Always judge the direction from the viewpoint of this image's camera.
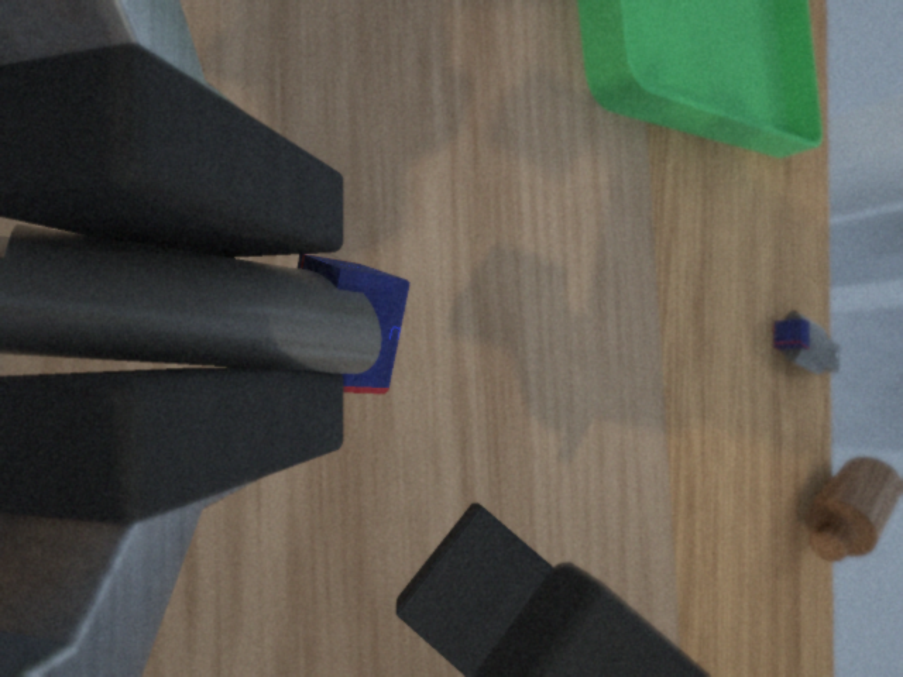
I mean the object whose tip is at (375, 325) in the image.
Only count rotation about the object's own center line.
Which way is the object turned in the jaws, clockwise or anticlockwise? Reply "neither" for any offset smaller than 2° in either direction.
clockwise
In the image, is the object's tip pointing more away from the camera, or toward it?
away
